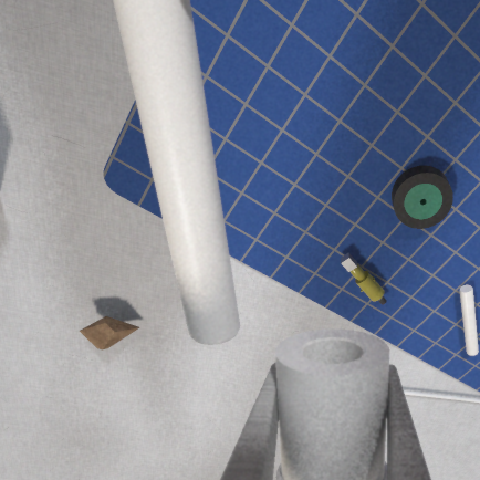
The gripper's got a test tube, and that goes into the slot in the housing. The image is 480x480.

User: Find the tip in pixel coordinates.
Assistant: (215, 331)
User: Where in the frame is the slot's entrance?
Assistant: (333, 349)
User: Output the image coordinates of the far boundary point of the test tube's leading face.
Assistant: (216, 319)
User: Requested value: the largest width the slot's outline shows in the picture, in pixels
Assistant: 60
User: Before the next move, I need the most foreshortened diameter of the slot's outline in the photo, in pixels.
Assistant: 25
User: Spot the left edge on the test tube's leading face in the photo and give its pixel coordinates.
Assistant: (192, 333)
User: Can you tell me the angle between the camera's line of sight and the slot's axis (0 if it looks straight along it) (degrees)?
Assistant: 66
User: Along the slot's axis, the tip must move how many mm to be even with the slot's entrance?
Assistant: 5.5 mm
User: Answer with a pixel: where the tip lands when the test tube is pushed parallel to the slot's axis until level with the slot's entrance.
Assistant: (217, 354)
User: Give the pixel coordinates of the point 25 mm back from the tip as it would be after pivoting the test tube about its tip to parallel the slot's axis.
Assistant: (203, 218)
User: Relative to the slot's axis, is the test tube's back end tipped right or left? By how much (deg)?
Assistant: 3° left
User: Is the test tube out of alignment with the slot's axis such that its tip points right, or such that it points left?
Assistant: Right
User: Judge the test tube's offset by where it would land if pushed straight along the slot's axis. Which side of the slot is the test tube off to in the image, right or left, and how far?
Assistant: Left, 26.4 mm
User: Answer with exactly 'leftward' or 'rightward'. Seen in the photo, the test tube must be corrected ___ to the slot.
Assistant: rightward
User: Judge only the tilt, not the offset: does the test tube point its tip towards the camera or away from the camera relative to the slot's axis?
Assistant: Away
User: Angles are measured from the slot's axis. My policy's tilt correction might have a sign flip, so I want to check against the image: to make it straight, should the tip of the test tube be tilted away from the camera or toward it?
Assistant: The tip should be tilted toward the camera.
